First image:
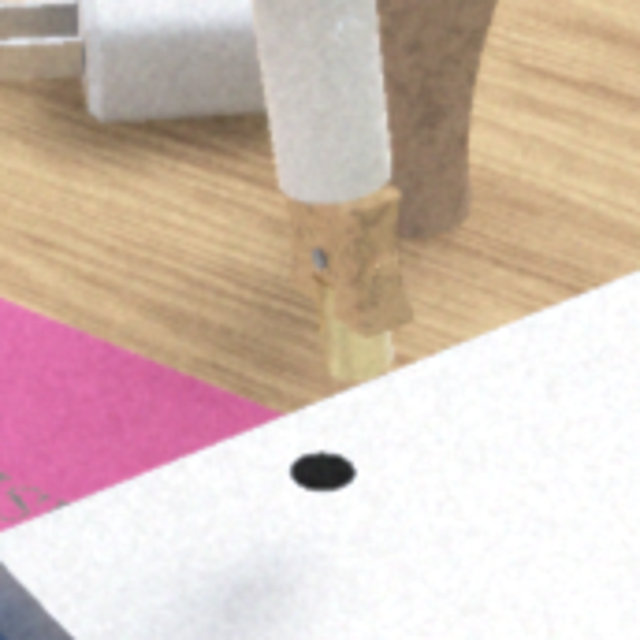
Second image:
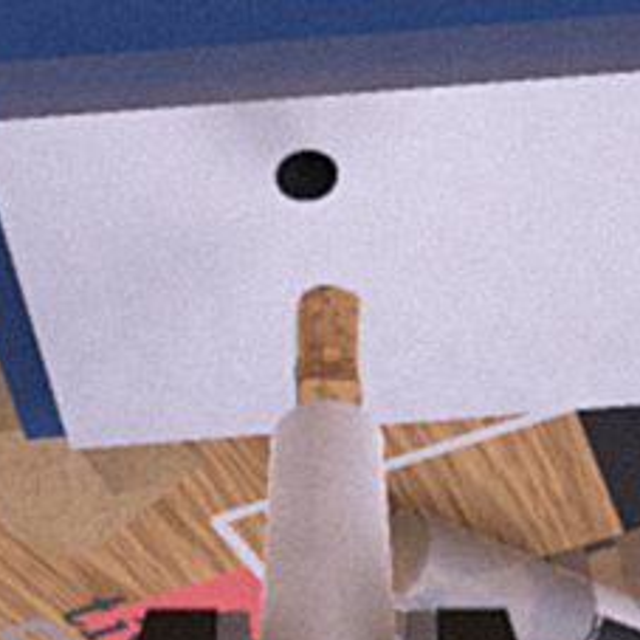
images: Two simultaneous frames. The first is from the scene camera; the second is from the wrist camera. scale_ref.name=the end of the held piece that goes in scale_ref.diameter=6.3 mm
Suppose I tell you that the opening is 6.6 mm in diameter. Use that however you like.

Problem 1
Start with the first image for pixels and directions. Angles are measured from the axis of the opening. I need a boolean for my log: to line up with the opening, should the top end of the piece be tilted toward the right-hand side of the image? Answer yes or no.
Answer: yes
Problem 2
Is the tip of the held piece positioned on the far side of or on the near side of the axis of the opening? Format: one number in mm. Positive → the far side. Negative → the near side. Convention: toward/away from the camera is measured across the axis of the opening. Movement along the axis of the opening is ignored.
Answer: -2.6
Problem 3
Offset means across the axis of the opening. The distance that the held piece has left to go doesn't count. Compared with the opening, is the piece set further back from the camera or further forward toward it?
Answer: Further forward
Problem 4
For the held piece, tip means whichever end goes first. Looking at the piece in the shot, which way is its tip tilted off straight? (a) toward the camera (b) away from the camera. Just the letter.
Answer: a
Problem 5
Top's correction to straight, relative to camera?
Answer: 4° toward the camera.
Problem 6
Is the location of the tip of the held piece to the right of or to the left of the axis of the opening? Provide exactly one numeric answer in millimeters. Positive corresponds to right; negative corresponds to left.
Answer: 3.0
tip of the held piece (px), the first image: [359, 362]
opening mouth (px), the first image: [322, 471]
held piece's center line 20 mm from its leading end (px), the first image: [334, 171]
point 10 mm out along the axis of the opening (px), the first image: [325, 387]
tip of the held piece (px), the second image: [327, 309]
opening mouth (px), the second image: [306, 176]
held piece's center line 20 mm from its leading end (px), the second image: [327, 447]
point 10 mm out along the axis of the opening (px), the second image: [313, 245]
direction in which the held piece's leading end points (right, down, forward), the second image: [0.00, -0.79, 0.62]
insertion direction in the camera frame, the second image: [-0.08, -0.87, 0.50]
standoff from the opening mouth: 14.9 mm
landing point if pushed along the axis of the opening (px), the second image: [316, 206]
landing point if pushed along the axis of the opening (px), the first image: [353, 489]
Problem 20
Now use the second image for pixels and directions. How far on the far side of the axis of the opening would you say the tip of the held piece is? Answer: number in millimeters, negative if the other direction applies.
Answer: 4.0
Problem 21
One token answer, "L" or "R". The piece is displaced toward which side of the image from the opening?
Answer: R
